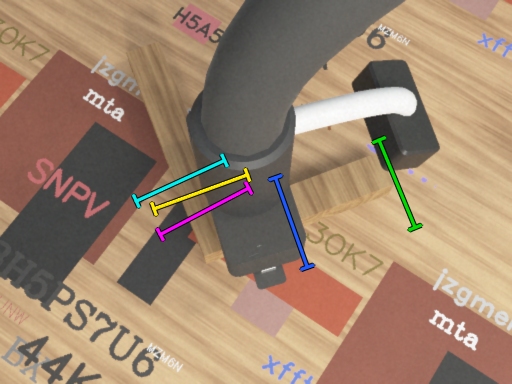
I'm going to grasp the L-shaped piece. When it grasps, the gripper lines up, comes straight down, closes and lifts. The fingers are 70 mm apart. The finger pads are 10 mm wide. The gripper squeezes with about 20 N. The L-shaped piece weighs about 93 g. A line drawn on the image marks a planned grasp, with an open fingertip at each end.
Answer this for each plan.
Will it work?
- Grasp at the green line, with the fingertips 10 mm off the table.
No.
